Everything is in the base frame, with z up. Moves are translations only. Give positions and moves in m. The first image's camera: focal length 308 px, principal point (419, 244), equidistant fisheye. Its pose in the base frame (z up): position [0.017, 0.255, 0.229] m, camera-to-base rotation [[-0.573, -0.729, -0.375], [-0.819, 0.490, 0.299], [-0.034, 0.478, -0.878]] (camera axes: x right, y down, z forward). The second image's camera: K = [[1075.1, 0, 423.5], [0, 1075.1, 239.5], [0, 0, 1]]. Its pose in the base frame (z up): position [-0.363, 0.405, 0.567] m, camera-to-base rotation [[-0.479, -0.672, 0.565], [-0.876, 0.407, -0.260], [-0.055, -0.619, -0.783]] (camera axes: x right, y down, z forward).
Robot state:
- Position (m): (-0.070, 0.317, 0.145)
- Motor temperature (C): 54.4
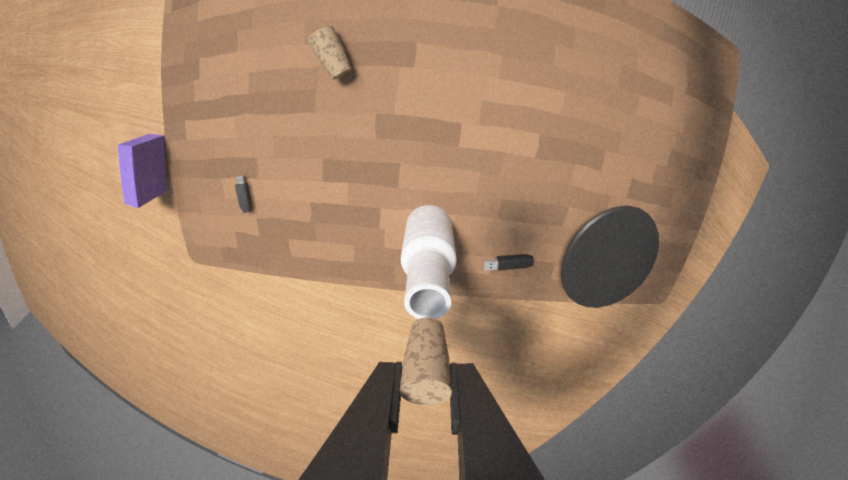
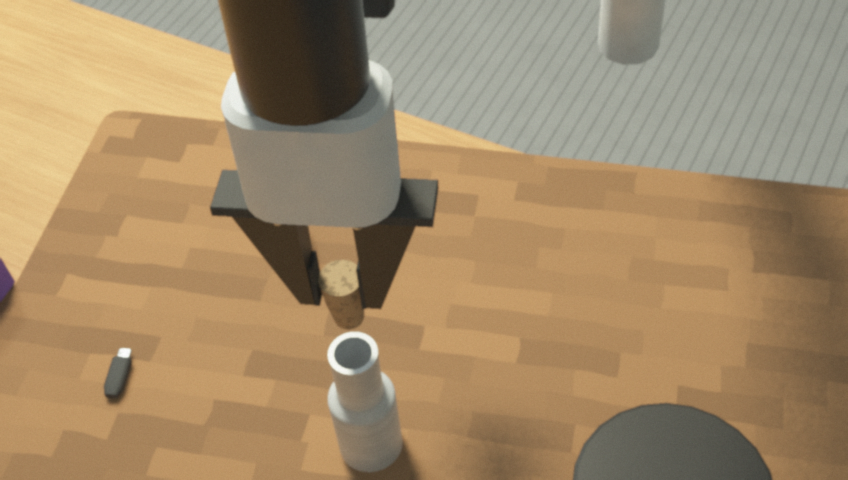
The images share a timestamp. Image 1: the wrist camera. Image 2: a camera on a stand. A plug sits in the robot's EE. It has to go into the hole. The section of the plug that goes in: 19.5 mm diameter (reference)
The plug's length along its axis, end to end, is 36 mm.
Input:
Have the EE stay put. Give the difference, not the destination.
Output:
(0.000, 0.000, 0.000)
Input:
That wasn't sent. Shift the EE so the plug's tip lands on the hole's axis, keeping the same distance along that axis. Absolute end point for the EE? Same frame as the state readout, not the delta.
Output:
(-0.074, 0.320, 0.145)
